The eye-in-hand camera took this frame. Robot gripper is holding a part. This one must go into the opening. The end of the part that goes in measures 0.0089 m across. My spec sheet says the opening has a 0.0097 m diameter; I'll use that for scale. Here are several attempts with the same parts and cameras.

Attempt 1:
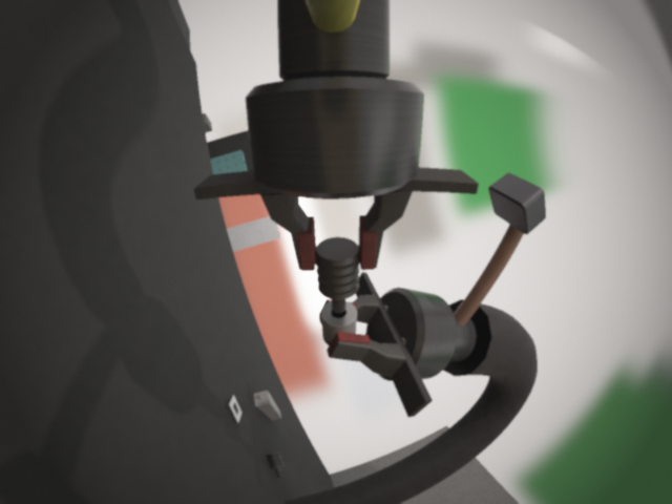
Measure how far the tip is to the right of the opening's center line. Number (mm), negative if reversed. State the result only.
0

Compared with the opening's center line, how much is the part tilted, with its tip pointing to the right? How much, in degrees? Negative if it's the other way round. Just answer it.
-0.1
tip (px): (338, 307)

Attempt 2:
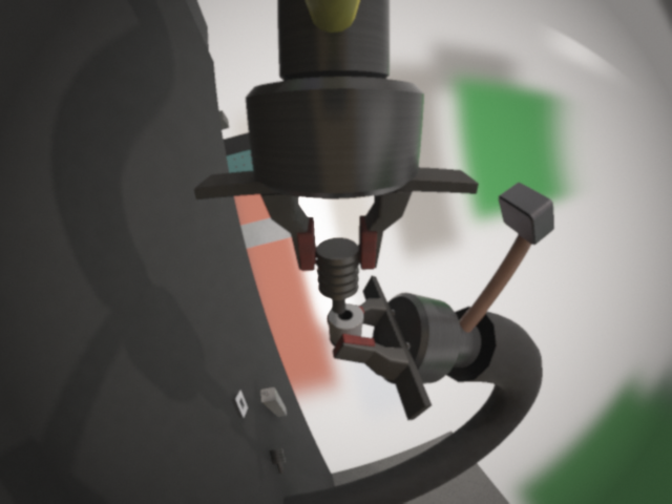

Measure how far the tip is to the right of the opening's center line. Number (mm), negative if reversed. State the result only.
-4

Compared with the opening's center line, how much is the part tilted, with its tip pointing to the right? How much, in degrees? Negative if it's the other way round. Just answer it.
0.0
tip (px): (338, 309)

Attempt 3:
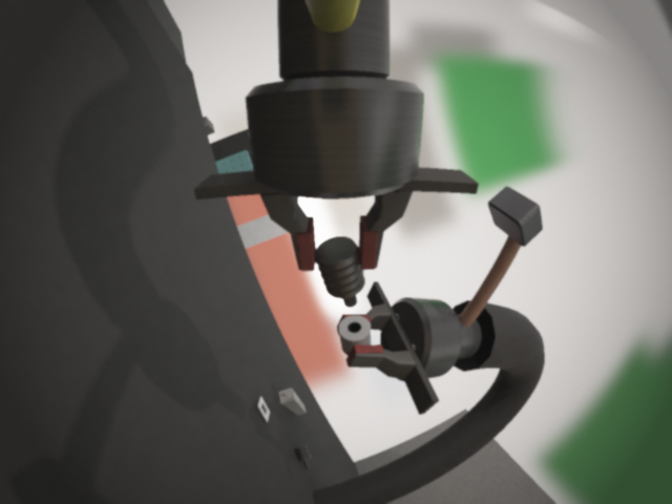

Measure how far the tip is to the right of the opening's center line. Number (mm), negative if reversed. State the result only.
-1

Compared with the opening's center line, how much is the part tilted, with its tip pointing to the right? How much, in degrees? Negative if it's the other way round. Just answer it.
+6.6
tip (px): (350, 302)

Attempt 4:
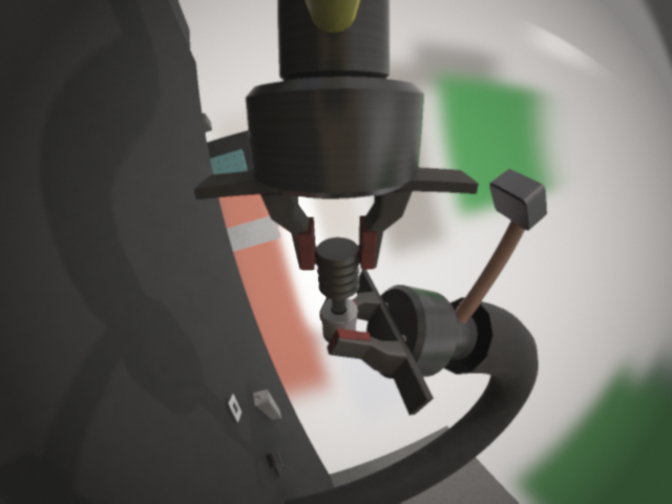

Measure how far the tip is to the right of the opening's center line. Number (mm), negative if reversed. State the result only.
0

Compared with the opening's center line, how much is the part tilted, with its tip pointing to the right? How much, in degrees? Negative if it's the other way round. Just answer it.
0.0
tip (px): (338, 307)

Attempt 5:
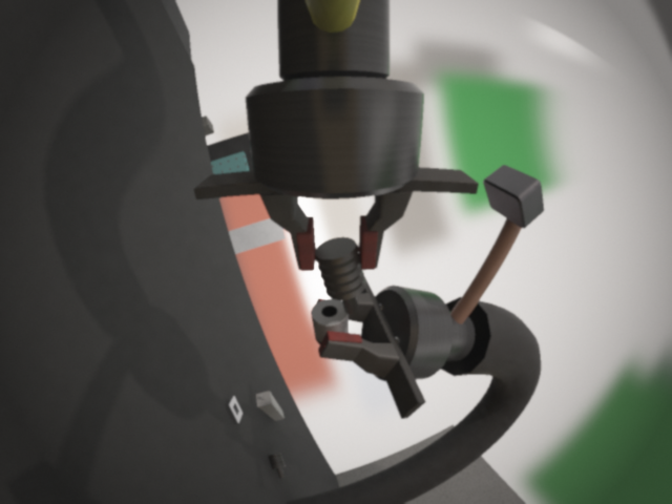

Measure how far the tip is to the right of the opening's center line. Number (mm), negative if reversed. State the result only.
+14

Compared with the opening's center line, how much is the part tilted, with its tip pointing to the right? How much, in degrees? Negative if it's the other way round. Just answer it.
+10.2
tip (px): (351, 309)

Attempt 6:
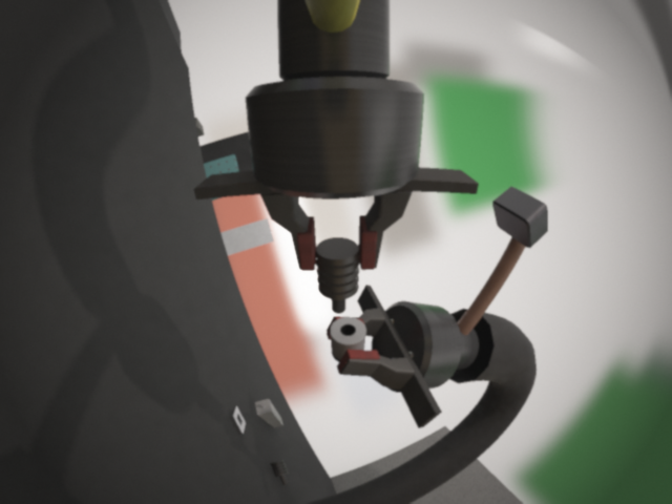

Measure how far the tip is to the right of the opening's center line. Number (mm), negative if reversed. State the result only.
-6

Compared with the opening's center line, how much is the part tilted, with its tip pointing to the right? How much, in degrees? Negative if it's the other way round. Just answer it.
-0.1
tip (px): (338, 309)
